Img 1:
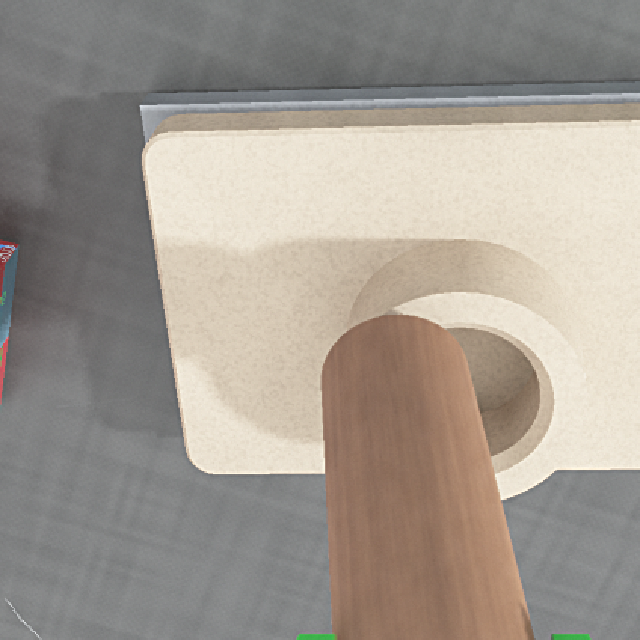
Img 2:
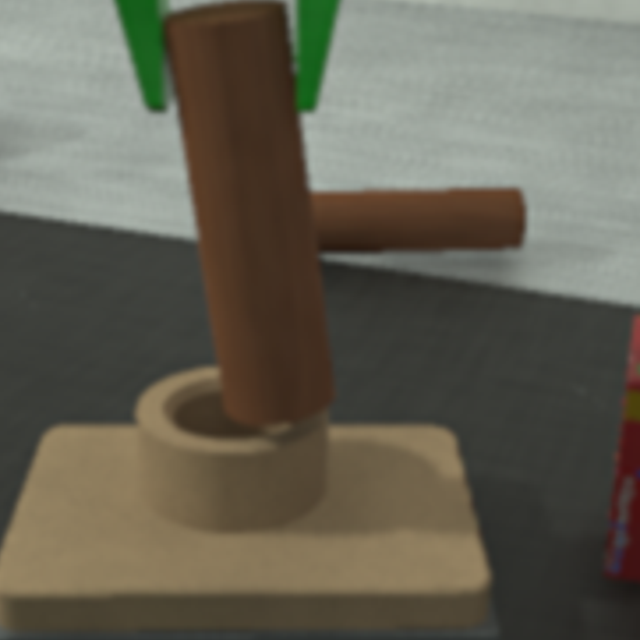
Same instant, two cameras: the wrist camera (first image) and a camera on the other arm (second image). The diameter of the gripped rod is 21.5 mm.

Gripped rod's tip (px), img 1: [395, 379]
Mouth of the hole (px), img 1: [461, 403]
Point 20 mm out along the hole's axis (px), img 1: [459, 482]
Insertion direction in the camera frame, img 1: [0.03, -0.46, 0.89]
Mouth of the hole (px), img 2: [233, 406]
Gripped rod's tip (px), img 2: [280, 399]
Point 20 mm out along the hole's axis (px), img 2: [233, 314]
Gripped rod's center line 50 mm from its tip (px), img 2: [244, 149]
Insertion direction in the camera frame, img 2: [-0.03, 0.92, 0.40]
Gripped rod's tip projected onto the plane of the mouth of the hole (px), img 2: [279, 425]
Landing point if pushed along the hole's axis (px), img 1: [397, 359]
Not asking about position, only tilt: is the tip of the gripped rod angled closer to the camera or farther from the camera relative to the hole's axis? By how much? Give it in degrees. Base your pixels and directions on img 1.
Farther, 0.7 degrees
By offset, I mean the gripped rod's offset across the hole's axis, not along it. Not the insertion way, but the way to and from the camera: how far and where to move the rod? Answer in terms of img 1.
7.1 mm farther from the camera
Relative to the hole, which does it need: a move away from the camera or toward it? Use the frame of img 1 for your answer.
away
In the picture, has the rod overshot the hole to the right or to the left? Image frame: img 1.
It has overshot to the left.
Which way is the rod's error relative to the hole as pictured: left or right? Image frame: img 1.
Left
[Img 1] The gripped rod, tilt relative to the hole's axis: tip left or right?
Left
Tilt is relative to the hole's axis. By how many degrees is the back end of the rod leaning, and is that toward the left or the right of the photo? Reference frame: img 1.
7.6°, toward the right.
